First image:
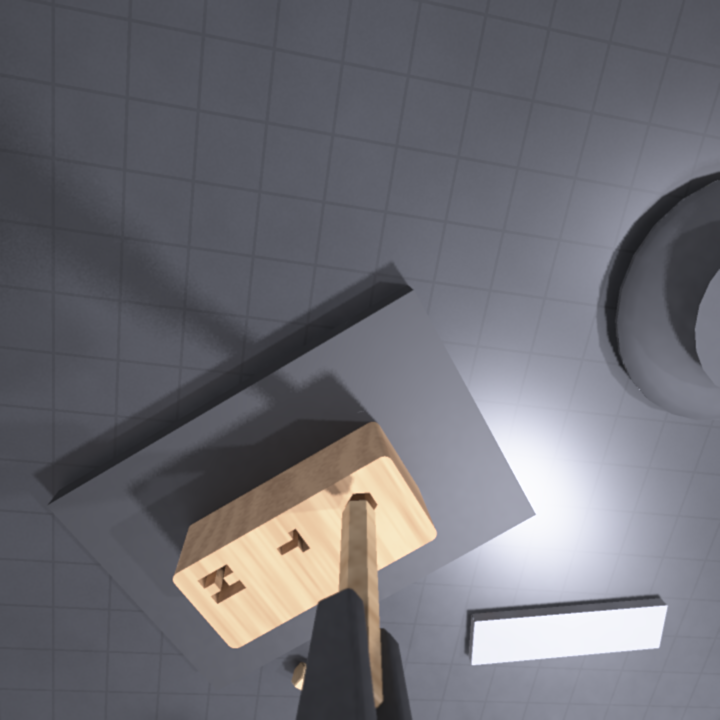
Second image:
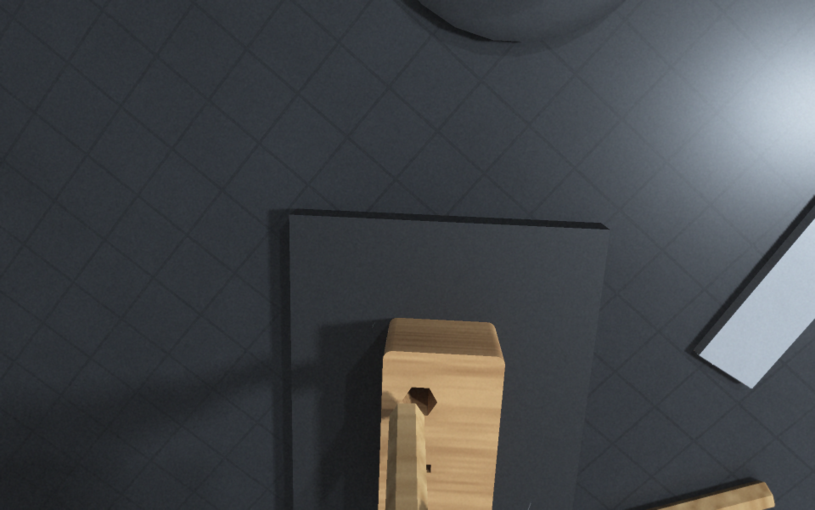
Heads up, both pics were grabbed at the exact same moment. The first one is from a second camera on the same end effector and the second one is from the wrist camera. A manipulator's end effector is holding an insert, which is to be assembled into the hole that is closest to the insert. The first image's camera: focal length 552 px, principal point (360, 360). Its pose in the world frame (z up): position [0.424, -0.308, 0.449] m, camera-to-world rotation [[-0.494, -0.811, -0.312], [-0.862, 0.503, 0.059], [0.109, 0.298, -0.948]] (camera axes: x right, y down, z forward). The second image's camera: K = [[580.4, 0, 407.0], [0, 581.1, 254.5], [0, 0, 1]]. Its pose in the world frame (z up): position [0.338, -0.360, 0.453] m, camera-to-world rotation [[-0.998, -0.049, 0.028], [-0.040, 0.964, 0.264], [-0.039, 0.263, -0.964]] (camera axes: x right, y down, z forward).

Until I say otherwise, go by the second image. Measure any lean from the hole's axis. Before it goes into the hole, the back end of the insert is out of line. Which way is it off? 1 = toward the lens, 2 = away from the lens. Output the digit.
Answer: 2
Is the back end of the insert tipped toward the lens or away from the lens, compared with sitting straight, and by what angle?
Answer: Away from the lens, 9°
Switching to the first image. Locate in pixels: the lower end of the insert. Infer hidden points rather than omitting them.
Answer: (358, 511)
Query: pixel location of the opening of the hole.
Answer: (361, 505)
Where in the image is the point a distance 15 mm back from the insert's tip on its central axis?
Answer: (358, 549)
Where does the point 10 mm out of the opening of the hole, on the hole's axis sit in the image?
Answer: (365, 525)
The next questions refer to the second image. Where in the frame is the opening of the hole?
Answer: (419, 401)
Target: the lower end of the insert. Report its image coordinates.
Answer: (406, 414)
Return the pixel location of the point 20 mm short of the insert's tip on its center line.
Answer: (406, 469)
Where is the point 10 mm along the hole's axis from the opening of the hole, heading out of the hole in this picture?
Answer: (419, 420)
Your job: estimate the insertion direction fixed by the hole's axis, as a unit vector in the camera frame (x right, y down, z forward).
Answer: [0.04, -0.26, 0.96]
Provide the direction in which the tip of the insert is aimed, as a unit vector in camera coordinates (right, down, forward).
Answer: [0.00, -0.41, 0.91]
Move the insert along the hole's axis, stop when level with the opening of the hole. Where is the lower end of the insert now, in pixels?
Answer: (407, 400)
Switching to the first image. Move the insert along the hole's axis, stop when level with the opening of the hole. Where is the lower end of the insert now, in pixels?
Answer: (355, 497)
